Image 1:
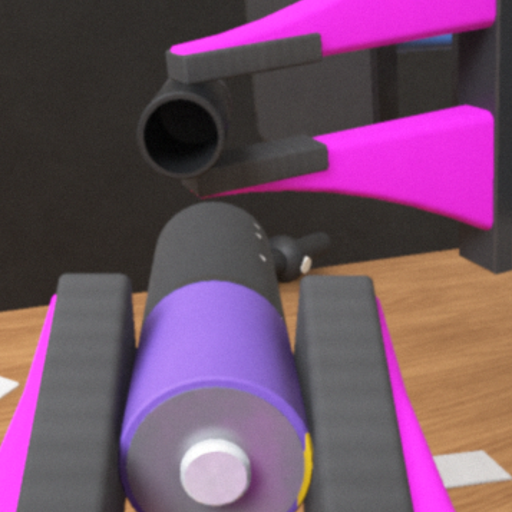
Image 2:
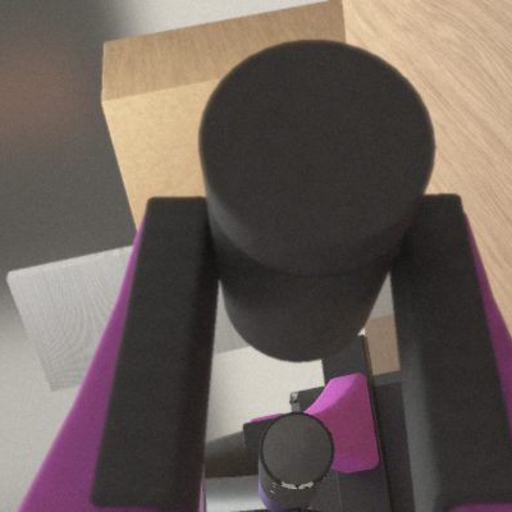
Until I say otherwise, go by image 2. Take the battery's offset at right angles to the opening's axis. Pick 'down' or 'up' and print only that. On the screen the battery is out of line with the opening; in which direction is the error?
down

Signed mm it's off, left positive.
-2 mm

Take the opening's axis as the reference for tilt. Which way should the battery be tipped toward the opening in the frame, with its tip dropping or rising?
dropping
